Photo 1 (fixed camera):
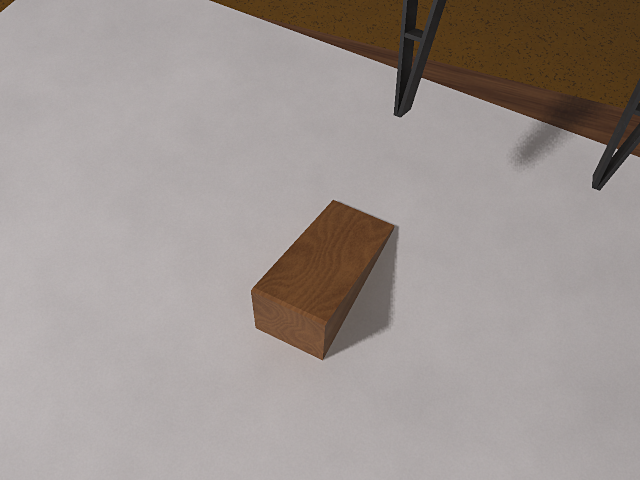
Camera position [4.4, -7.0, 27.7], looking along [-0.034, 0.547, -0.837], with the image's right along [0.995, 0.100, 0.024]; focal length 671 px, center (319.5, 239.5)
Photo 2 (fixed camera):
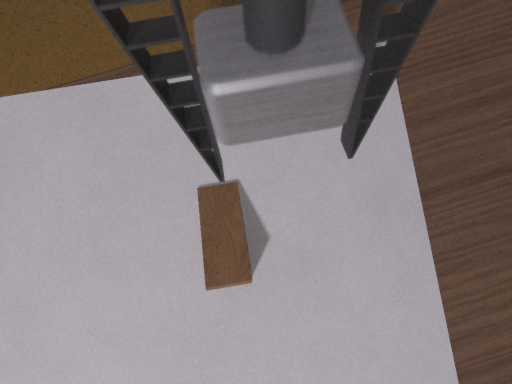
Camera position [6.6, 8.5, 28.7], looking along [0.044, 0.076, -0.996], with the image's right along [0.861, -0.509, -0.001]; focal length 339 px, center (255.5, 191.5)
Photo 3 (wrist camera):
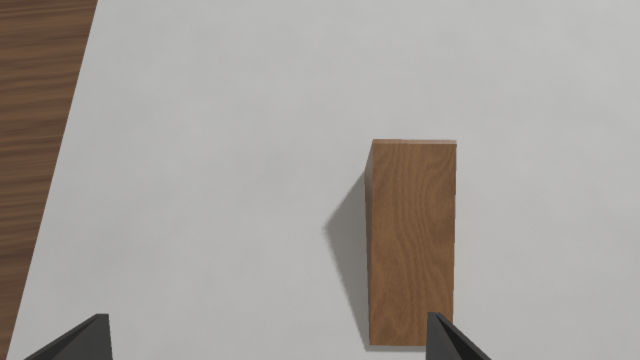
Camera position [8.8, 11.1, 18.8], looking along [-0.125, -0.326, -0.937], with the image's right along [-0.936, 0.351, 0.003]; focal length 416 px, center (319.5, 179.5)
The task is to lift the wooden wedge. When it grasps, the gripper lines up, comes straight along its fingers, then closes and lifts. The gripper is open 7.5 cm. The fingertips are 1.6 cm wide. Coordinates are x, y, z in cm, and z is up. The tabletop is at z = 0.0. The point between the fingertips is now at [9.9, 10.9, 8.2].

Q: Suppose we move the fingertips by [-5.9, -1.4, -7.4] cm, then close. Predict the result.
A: It's held firmly, and lifts cleanly.
